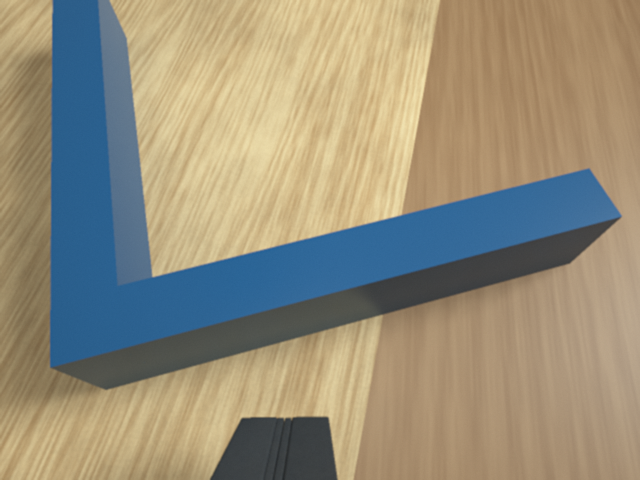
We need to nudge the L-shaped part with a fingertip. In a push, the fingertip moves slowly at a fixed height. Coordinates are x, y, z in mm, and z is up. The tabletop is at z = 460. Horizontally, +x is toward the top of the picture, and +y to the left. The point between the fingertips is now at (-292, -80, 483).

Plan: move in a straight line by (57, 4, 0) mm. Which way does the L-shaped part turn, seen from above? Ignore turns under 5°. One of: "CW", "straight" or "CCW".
CCW

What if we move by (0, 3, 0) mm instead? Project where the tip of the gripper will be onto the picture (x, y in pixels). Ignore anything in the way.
(270, 455)

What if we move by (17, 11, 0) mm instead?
(244, 378)

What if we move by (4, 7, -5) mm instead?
(260, 438)

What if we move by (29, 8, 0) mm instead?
(257, 329)

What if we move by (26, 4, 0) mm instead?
(275, 342)

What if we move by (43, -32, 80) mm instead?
(518, 6)
